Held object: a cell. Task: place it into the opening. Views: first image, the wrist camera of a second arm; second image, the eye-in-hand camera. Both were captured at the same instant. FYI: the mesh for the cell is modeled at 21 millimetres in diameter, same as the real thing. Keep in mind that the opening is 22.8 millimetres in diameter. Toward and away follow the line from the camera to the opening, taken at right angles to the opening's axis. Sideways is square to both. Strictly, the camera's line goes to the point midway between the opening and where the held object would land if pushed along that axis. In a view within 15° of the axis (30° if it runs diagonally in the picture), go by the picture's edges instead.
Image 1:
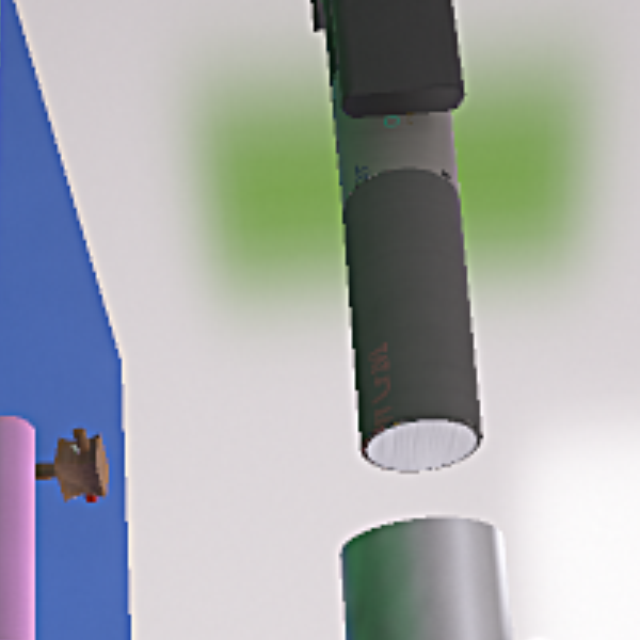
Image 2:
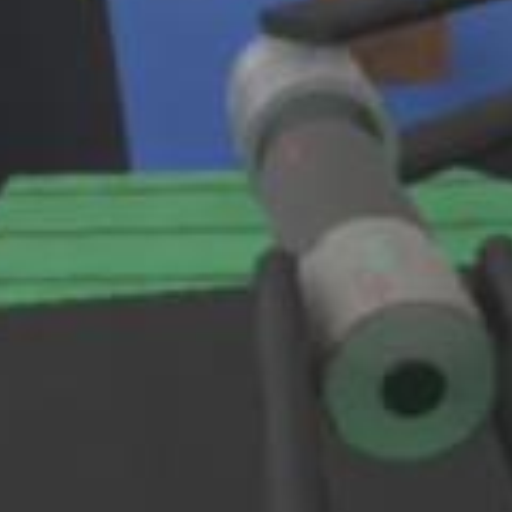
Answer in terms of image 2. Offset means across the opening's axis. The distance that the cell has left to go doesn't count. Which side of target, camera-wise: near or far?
Near.
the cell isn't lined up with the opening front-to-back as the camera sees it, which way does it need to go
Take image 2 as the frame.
back, away from the camera
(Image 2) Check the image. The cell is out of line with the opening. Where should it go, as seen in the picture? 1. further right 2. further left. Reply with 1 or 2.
1
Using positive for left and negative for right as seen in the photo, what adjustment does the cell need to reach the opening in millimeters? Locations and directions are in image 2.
-1.4 mm
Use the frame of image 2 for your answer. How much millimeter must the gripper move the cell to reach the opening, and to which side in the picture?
1.4 mm to the right
